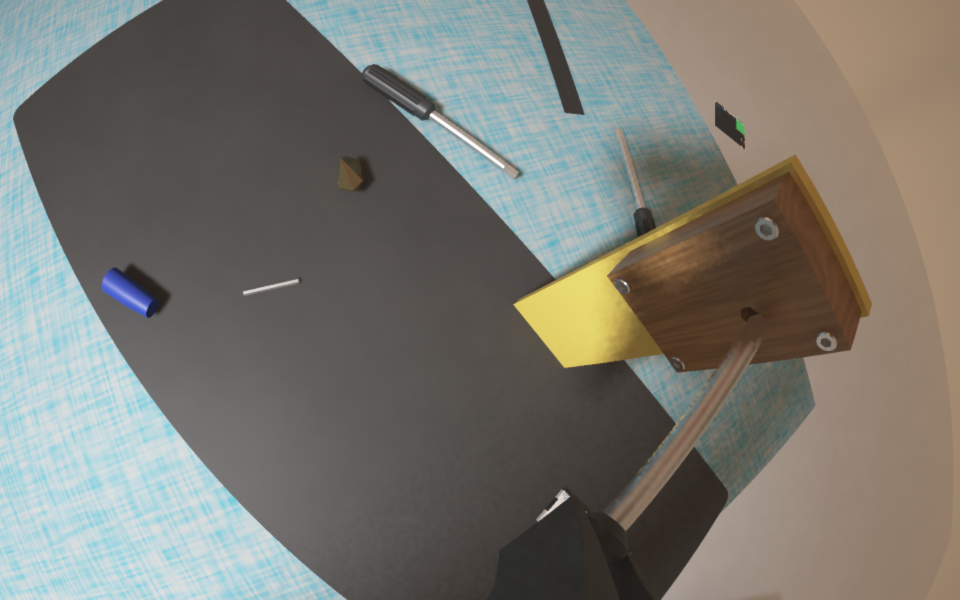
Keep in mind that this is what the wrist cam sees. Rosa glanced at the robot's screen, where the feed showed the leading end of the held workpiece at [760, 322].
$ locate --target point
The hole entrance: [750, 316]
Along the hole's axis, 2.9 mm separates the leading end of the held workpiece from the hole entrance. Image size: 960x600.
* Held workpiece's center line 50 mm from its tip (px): [665, 461]
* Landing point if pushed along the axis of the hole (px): [763, 315]
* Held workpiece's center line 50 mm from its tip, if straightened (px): [671, 462]
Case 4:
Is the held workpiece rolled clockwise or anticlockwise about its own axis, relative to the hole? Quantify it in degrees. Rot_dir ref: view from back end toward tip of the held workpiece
Anticlockwise, 4 degrees
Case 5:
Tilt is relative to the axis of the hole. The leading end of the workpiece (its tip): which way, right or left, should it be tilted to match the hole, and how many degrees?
Left, 2°
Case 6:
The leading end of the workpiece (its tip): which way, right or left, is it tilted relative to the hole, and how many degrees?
Right, 2°
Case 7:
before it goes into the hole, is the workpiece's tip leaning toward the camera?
yes
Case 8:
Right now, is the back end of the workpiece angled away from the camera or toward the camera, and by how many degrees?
Away from the camera, 2 degrees
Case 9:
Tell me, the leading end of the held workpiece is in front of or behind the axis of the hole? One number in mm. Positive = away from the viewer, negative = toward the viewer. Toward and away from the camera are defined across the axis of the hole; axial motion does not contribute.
-3.1
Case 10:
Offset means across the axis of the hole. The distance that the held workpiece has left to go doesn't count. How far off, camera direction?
3.1 mm too close to the camera.
